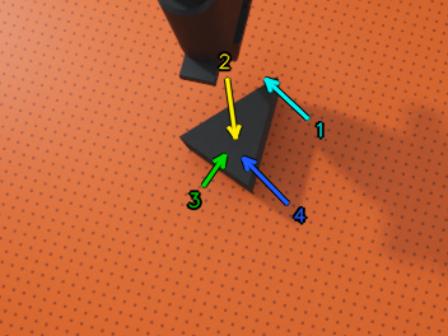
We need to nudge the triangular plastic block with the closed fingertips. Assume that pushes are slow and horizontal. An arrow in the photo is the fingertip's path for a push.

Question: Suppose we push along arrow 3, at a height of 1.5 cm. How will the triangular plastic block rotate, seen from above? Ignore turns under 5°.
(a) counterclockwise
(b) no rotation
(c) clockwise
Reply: b
